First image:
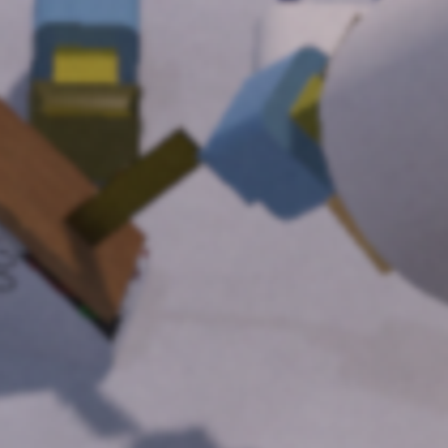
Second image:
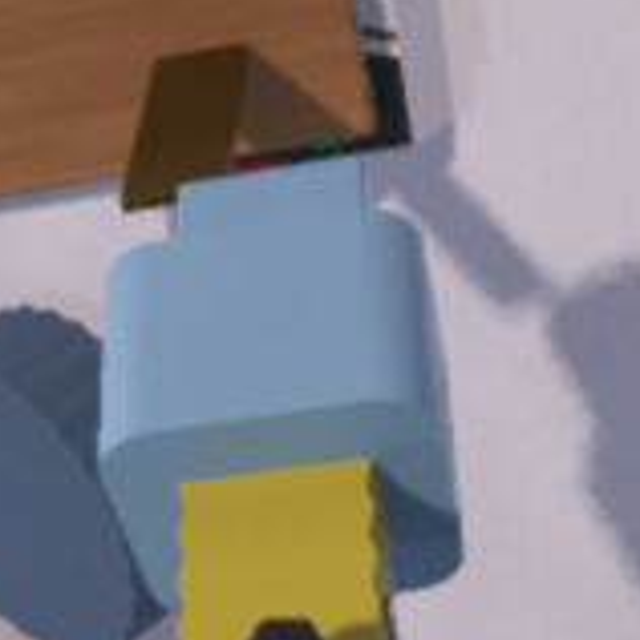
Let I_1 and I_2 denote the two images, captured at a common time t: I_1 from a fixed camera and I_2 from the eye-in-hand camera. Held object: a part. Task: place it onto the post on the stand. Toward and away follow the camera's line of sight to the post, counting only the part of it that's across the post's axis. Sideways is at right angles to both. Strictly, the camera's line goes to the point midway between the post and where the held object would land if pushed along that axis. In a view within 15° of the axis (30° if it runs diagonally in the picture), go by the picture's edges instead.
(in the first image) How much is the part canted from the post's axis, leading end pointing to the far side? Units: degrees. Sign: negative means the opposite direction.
21

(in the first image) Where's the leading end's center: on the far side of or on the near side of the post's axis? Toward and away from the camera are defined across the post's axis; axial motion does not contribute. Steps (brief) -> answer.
The first image: leading end at (230, 169), post at (196, 141)
The second image: leading end at (277, 201), post at (173, 198)
Let g be the gap along the axis, d the offset away from the first image's camera, and s the offset downward in the first image
s ≈ 7.4 mm
In the first image it looks 1.8 mm out along the axis: 0.86 g + 0.52 d = 1.8
In the second image it looks -1.4 mm out along the axis: 0.39 g - 0.92 d - 0.08 s = -1.4
Solving: g = 1.2 mm, d = 1.4 mm
Answer: far side

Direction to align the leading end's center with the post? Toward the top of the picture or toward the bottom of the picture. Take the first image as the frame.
up

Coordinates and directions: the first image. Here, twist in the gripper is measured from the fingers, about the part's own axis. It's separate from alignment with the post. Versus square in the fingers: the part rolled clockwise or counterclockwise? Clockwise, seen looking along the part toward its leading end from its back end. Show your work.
Across its leading end, its midline runs from (203, 144) to (257, 194)
Square in the fingers, that would run from (207, 140) to (254, 199)
So it's rolled about 10° counterclockwise
Answer: counterclockwise

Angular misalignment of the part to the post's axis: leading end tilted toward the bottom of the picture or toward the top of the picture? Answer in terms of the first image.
up

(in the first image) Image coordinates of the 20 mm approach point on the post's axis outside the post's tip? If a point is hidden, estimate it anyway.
(277, 78)

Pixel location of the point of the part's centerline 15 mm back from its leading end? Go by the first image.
(280, 143)

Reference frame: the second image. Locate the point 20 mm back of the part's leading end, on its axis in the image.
(284, 418)

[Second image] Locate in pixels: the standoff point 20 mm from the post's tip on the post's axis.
(149, 322)

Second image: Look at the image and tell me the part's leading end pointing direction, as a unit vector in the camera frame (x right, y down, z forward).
[-0.02, -0.84, 0.54]

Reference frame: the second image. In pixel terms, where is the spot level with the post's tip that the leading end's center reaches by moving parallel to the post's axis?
(278, 193)

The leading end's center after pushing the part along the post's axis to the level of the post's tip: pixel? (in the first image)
(225, 173)
